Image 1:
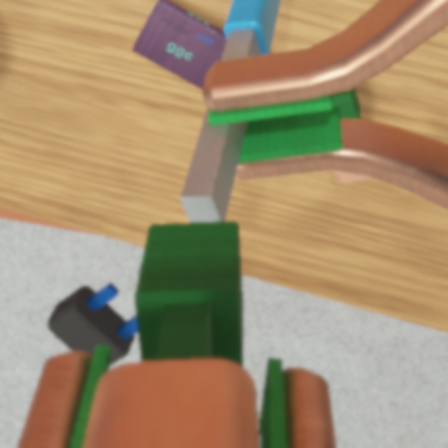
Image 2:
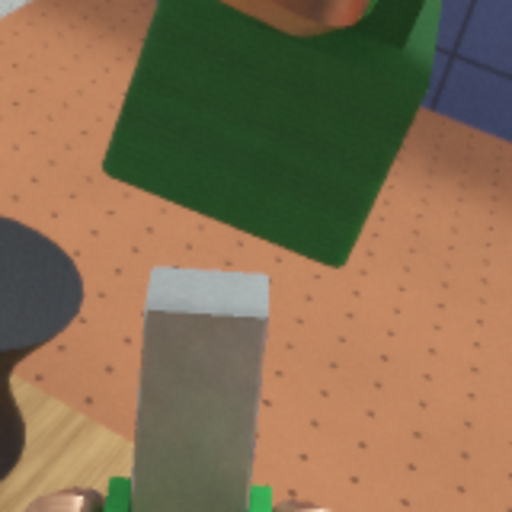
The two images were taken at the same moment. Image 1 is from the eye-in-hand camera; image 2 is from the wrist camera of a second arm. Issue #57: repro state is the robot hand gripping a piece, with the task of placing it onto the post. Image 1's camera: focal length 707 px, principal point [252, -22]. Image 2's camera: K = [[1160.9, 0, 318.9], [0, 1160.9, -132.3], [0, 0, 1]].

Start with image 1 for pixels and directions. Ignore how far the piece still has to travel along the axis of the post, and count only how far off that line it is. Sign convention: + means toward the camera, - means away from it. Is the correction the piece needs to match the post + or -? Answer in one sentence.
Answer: The correction is -.

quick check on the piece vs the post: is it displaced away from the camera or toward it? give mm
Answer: toward the camera, 2 mm

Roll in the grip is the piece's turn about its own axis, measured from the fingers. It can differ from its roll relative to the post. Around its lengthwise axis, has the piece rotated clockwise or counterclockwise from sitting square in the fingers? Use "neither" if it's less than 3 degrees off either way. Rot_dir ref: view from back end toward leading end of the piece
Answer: Counterclockwise

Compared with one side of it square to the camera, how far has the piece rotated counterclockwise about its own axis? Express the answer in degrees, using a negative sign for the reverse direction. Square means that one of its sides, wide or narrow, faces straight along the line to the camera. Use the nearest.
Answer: 8.2

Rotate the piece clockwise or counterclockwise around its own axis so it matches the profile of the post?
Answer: Counterclockwise

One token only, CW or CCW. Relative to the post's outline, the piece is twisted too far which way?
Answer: CW

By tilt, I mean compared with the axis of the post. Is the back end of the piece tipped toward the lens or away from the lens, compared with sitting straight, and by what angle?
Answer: Toward the lens, 17.4°
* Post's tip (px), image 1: [201, 213]
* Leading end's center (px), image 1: [197, 267]
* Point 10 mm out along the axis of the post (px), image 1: [186, 272]
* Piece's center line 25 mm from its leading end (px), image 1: [181, 432]
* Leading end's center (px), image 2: [243, 162]
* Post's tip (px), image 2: [208, 291]
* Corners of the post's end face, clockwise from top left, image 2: [152, 266], [269, 274], [269, 318], [144, 309]
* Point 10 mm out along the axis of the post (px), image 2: [222, 149]
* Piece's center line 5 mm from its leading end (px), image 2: [269, 98]
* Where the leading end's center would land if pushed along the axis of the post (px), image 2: [228, 310]
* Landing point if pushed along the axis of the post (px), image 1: [211, 207]

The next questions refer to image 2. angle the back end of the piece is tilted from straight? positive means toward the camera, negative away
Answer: +12.6°

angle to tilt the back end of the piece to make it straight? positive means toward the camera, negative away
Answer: -12.6°
